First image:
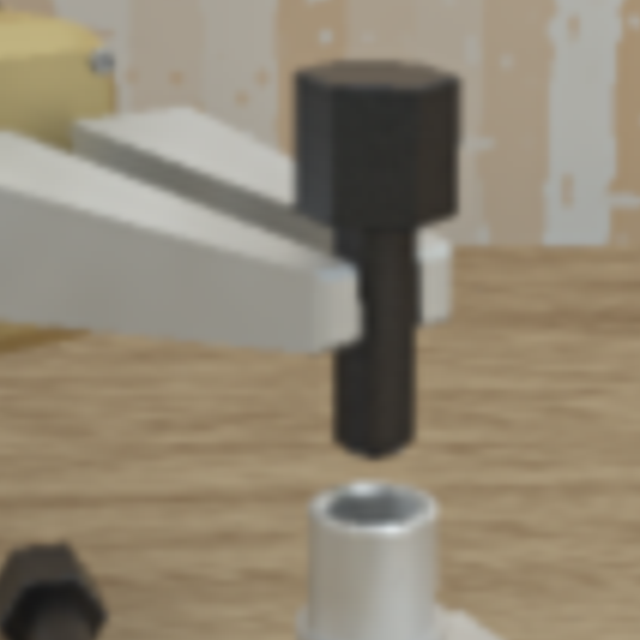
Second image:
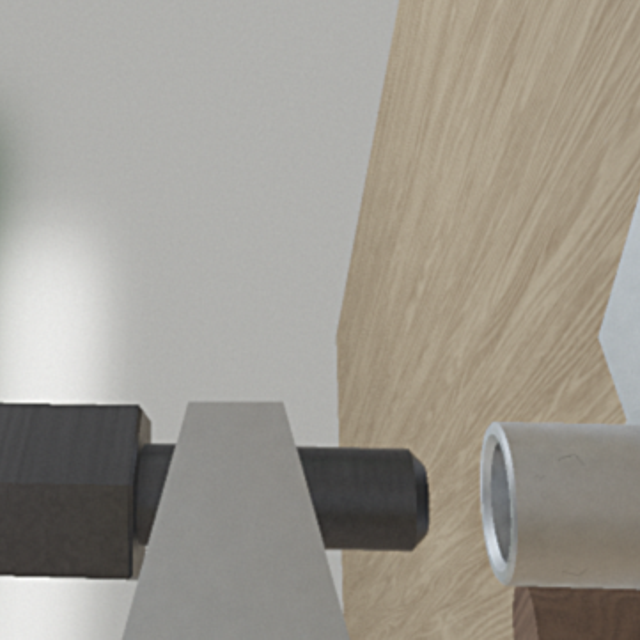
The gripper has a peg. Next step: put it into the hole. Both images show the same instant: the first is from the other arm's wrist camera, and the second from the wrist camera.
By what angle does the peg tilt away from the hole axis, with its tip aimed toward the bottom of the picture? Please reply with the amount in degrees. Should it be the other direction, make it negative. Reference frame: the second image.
0
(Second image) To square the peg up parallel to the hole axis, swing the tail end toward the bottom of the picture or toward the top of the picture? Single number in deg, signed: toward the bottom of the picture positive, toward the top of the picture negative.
0
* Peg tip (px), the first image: (373, 449)
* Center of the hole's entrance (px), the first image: (373, 504)
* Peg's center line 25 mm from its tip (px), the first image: (375, 289)
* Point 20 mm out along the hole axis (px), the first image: (374, 380)
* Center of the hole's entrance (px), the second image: (495, 501)
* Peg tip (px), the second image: (424, 499)
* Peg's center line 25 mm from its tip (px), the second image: (229, 495)
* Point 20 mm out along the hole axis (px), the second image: (338, 497)
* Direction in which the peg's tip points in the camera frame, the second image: [1.00, 0.01, -0.03]
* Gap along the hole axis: 9.0 mm
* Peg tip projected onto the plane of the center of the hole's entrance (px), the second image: (495, 501)
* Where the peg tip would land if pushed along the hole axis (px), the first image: (373, 504)
